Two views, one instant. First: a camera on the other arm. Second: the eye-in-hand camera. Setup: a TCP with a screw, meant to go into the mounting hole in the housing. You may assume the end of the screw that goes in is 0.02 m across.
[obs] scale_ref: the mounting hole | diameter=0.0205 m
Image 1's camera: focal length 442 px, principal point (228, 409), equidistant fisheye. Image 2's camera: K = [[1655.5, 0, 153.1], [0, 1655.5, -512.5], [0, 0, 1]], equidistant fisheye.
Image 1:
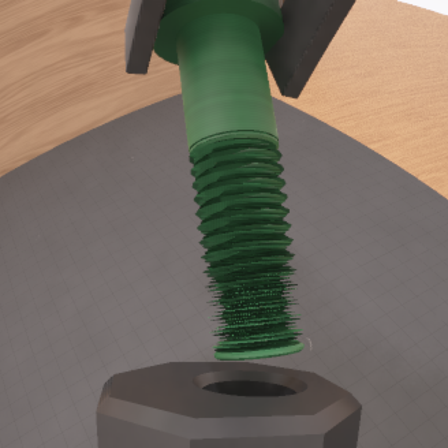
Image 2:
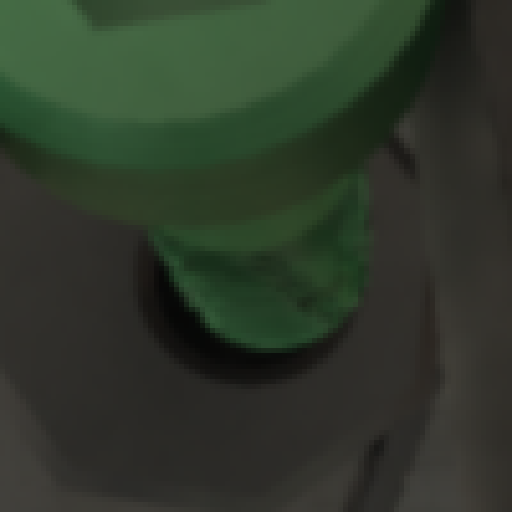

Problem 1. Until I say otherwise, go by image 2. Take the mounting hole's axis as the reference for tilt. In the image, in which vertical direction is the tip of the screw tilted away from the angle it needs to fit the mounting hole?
Down
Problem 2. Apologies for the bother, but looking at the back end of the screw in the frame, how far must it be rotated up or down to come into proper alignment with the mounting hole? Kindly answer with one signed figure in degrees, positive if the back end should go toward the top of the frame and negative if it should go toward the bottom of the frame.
-6°
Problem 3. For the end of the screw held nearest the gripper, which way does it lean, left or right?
left
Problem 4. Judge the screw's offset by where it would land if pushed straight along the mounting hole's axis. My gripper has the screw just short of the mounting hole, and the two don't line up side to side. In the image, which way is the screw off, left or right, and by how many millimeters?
Right, 2.2 mm
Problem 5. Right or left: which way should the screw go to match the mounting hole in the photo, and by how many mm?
Left, 2.2 mm
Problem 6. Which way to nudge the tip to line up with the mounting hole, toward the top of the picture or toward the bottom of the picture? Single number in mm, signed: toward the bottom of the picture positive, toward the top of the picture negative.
+0.8
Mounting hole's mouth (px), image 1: (250, 382)
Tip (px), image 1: (259, 353)
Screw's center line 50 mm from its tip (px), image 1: (231, 129)
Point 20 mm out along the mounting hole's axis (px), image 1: (254, 286)
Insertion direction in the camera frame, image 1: [-0.04, 0.96, 0.28]
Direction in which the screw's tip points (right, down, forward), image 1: [0.12, 0.97, 0.22]
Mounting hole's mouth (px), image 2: (250, 274)
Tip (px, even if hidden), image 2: (274, 260)
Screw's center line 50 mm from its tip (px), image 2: (231, 116)
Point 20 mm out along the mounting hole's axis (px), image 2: (260, 253)
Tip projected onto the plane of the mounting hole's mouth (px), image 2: (271, 266)
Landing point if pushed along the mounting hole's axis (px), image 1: (258, 380)
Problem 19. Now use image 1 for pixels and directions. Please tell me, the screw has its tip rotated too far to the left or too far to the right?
Too far to the right.
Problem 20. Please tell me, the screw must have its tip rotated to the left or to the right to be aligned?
To the left.
